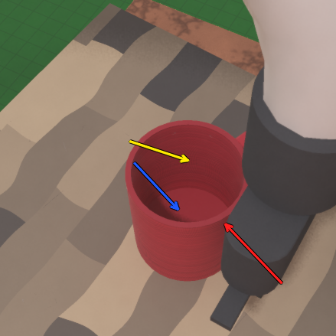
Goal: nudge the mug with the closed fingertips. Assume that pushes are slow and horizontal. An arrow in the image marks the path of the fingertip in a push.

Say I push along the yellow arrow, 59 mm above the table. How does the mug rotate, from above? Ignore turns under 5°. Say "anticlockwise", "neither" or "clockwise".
clockwise
